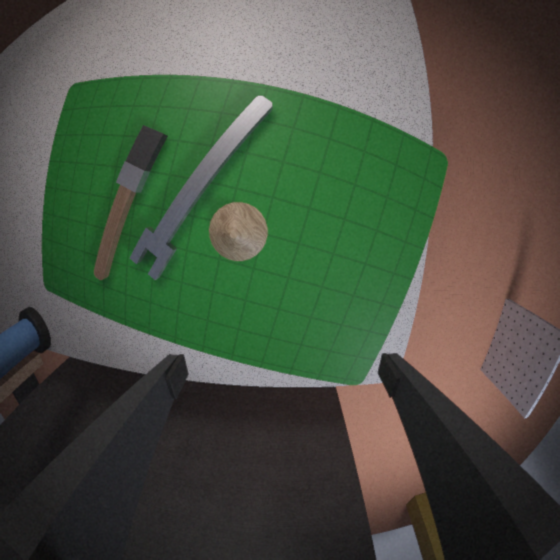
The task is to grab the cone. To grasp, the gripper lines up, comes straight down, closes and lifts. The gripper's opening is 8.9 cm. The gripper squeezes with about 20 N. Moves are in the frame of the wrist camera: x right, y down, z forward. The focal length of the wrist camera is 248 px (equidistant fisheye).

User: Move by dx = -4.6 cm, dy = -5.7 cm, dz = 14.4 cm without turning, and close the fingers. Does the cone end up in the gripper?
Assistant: No

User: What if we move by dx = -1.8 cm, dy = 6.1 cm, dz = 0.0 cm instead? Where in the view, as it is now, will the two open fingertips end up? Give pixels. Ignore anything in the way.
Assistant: (171, 457) and (332, 466)

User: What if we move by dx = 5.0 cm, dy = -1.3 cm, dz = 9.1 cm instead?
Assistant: (289, 312) and (393, 309)
